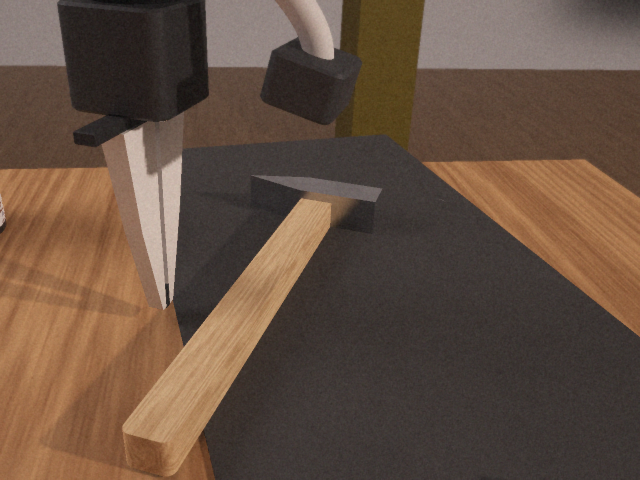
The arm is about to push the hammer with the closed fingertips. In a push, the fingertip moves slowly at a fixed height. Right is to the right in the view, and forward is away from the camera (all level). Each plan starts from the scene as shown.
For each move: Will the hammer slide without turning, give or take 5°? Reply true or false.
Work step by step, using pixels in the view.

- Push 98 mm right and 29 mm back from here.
Center of mass: (317, 213)
Path: (161, 305) to (333, 341)
Looking along the push, its line passes 139 mm right of the center of mass.
Pushing on the right turns it counterclockwise.
Answer: false

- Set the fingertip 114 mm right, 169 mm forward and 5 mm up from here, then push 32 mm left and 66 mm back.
Center of mass: (317, 213)
Path: (348, 186) to (307, 221)
Looking along the push, its line passes 1 mm left of the center of mass.
That leaves almost no lever to turn it.
Answer: true

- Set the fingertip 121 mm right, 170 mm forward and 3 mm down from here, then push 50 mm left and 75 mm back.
Center of mass: (317, 213)
Path: (357, 195) to (292, 236)
Looking along the push, its line passes 1 mm right of the center of mass.
That leaves almost no lever to turn it.
Answer: true
